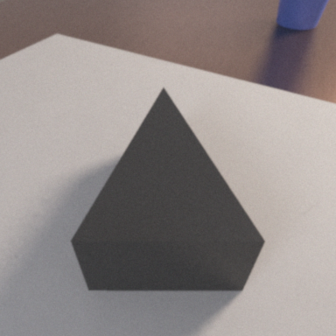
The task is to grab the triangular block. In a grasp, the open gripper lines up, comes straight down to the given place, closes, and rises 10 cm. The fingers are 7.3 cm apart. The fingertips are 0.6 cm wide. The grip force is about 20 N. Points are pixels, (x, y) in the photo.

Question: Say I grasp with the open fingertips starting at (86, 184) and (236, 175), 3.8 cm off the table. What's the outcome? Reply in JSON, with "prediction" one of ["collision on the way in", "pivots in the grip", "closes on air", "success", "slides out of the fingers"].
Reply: {"prediction": "success"}
